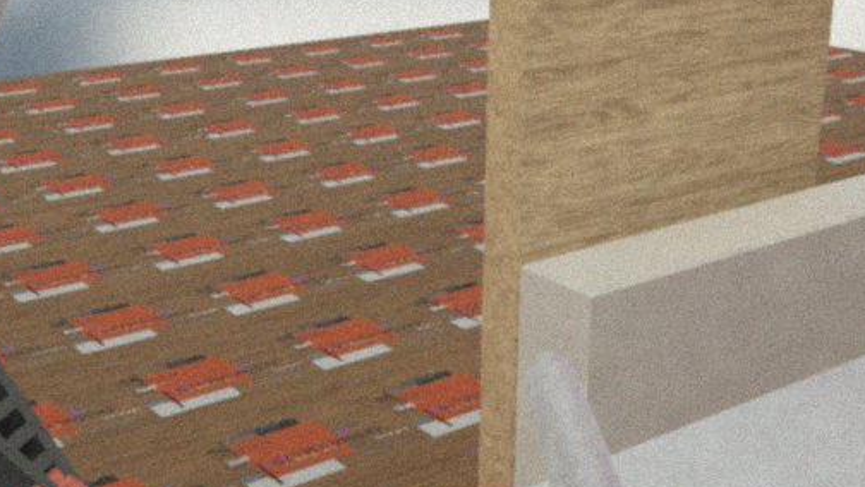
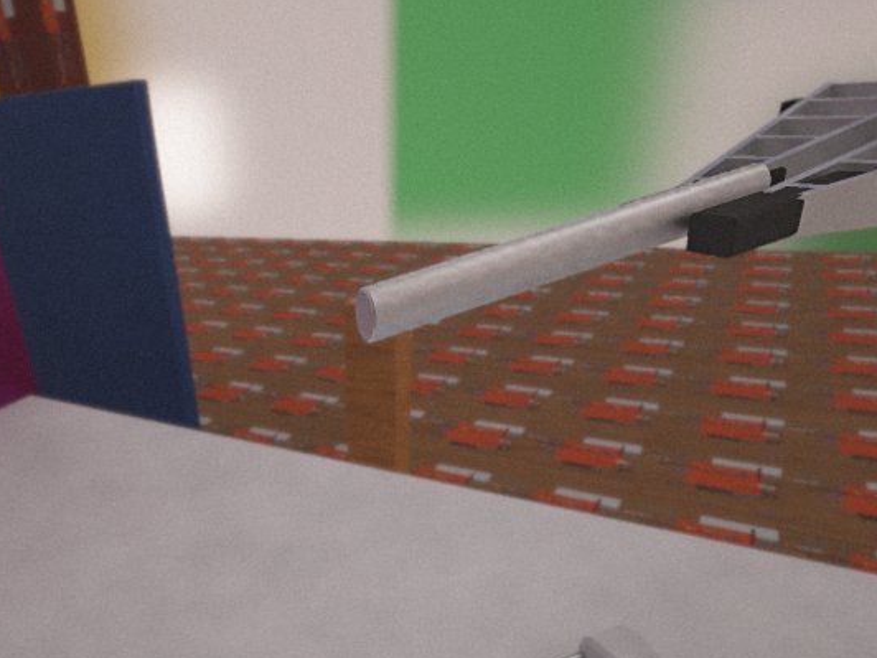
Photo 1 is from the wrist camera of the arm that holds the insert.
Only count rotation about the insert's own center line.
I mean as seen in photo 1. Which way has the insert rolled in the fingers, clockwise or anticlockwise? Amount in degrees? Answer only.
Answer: 18 degrees anticlockwise
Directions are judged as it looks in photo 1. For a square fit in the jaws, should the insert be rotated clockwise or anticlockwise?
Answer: Clockwise
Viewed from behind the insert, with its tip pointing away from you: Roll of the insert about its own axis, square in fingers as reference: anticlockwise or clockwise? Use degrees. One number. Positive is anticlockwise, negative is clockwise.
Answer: 18
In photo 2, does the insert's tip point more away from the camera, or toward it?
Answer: Toward
